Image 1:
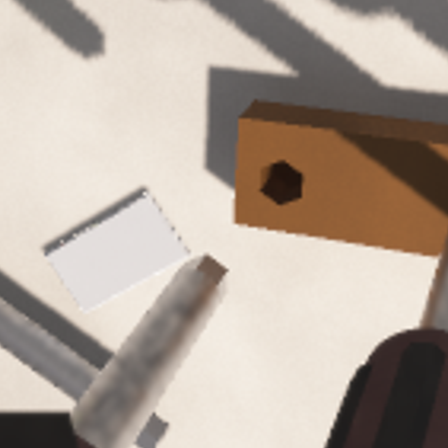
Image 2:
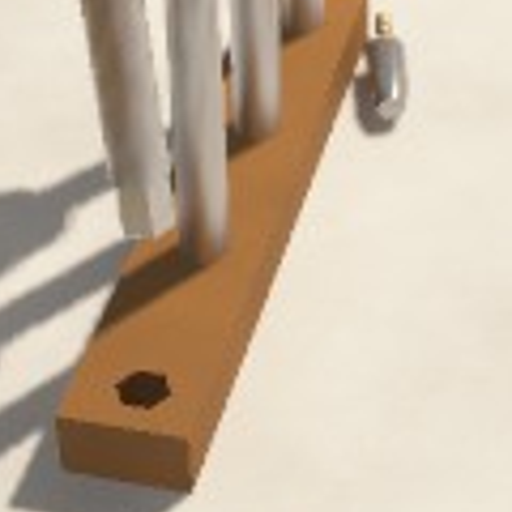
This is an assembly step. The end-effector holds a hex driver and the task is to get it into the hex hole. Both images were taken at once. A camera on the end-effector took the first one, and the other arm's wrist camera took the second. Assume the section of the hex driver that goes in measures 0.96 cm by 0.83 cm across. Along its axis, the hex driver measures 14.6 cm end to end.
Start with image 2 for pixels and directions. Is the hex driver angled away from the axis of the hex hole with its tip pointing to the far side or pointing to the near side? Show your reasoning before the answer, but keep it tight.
If it were straight, the hex driver would be seen about 51° from end-on
It's seen about 56° from end-on
Its rear end leans 56 - 51 = 5° to the far side, so its tip points to the near side
Final answer: Near side
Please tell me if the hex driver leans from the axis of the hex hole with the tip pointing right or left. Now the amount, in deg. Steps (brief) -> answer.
Tip at [147, 225]
30 mm back along its center line: [122, 63]
If it were straight, that would be at [135, 69]
The difference has a component of 13.1 px left
At about 6.66 px/mm, that's 13.1 / 6.66 = 2.0 mm
Its rear end leans asin(2.0 / 30) = 4° that way, so its tip points right
Final answer: Right, 4 degrees
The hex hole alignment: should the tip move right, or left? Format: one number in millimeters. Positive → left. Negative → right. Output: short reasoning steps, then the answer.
Tip at [147, 225], hex hole at [143, 389]
Gap along the axis ≈ 41.2 mm
Pushed straight in, it lands at [162, 410]
Its miss has a component of 16.9 px right
Scale that way ≈ 5.74 px/mm
Offset = 16.9 / 5.74 = 2.9 mm
Final answer: 2.9
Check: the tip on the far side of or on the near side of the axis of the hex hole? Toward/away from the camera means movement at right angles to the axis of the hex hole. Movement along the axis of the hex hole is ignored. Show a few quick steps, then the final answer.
Image 2: tip at [147, 225], hex hole at [143, 389]
Image 1: tip at [205, 277], hex hole at [281, 183]
Let g be the gap along the axis, d the offset away from image 2's camera, and s the offset to the right in image 2
s ≈ 2.9 mm
In image 2 it looks 25.9 mm out along the axis: 0.73 g + 0.69 d = 25.9
In image 1 it looks 22.2 mm out along the axis: 0.4 g - 0.68 d + 0.62 s = 22.2
Solving: g = 41.0 mm, d = -5.9 mm
Final answer: Near side
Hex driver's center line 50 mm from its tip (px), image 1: [131, 384]
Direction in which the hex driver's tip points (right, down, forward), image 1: [0.36, -0.20, 0.91]
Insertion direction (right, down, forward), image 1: [0.41, -0.28, 0.87]
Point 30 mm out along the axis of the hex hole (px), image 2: [132, 257]
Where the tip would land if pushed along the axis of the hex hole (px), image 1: [259, 200]
